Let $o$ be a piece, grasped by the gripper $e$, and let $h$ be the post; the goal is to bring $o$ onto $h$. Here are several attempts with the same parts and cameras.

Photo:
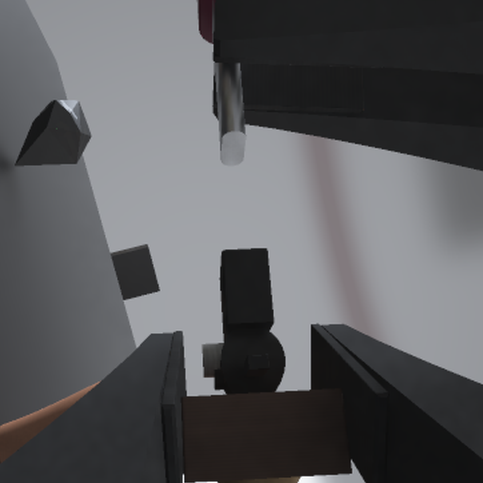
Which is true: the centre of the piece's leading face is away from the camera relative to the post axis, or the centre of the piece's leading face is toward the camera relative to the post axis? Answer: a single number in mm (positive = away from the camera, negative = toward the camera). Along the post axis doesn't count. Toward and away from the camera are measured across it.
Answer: 0.0

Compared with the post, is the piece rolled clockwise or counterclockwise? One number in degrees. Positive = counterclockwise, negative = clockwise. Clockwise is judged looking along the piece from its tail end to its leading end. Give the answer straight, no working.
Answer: 0

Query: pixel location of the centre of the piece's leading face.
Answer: (241, 264)

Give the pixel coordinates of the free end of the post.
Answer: (233, 149)

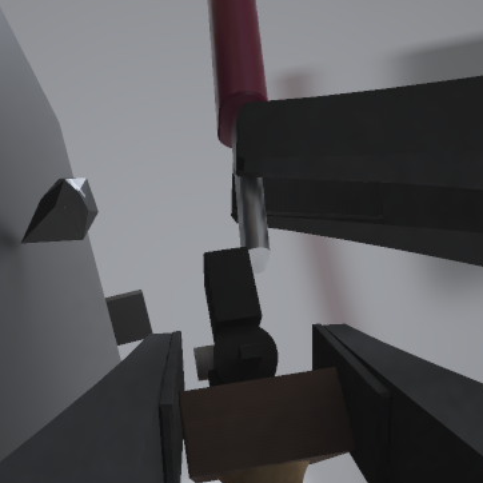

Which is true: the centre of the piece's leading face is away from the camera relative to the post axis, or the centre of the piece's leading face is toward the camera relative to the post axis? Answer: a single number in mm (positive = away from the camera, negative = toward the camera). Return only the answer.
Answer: -3.6

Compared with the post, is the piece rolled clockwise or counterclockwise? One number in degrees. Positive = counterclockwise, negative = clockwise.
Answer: 1

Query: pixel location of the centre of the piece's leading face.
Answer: (224, 267)

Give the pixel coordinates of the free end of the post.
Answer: (255, 261)

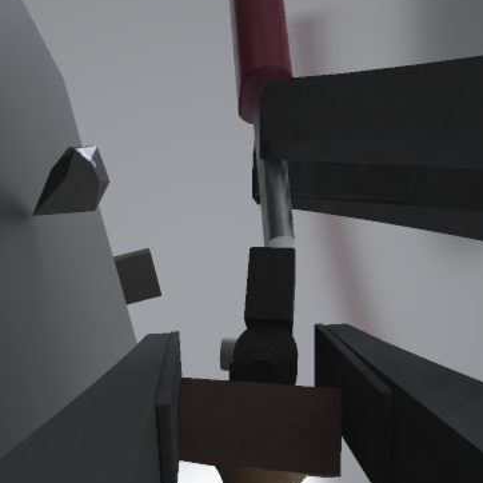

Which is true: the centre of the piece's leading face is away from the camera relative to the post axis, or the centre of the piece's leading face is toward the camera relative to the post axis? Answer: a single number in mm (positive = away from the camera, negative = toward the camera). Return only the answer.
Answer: -0.7

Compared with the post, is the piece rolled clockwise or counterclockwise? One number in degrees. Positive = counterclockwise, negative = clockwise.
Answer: 9

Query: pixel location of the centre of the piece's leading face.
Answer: (274, 264)

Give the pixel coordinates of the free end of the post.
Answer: (279, 249)

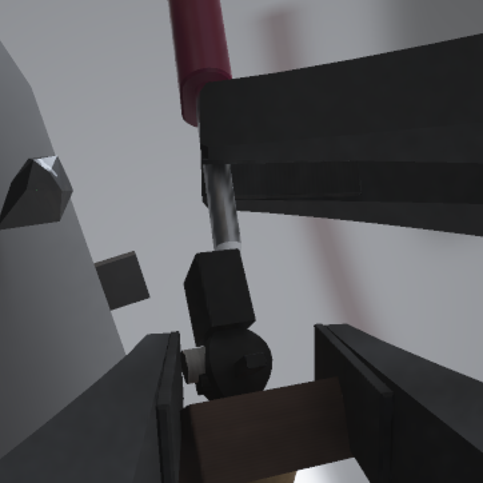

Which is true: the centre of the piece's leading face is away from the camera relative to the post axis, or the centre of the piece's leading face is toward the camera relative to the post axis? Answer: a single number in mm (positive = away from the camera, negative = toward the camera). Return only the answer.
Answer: -0.4

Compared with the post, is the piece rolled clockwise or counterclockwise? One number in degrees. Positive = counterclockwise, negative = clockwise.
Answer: -11

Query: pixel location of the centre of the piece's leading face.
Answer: (209, 266)

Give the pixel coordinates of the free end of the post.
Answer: (228, 254)

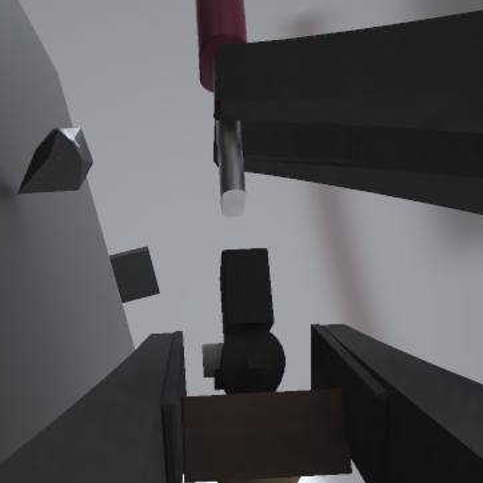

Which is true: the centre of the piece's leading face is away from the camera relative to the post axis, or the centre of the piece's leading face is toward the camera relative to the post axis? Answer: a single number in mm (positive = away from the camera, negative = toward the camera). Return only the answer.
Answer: -6.2

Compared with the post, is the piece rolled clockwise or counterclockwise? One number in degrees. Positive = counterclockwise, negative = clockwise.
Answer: 0

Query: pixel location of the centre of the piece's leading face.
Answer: (241, 264)

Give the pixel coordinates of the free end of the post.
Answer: (233, 204)
